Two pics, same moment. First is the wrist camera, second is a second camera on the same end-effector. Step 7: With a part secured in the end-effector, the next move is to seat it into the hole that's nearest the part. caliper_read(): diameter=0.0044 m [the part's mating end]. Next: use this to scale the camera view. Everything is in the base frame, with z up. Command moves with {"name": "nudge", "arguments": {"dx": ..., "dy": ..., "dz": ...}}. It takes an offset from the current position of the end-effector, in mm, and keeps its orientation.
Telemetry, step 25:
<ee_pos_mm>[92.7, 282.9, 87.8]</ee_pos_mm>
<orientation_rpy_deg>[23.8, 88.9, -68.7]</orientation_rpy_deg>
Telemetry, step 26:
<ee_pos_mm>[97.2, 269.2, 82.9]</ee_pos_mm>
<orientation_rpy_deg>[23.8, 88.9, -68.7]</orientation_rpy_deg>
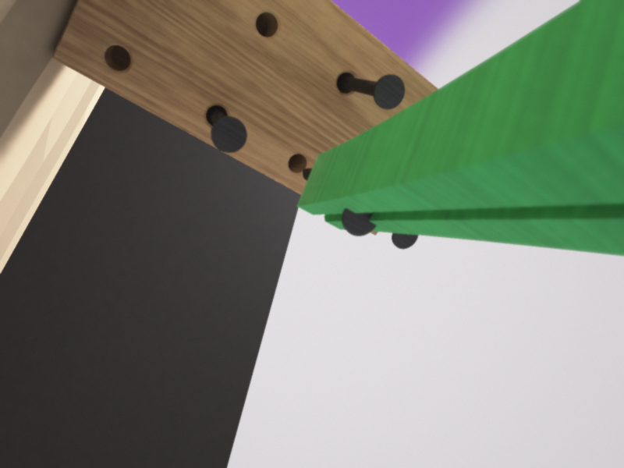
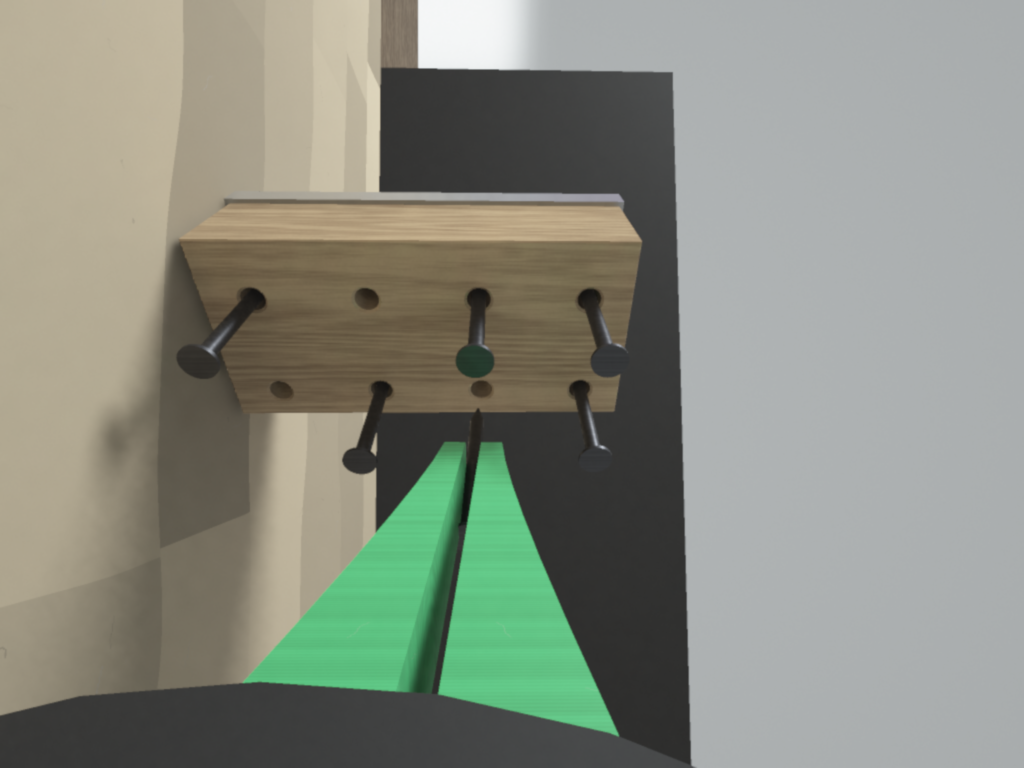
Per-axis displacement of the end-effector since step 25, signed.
[4.5, -13.7, -4.9]

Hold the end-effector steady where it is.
{"name": "nudge", "arguments": {"dx": 0.0, "dy": 0.0, "dz": 0.0}}
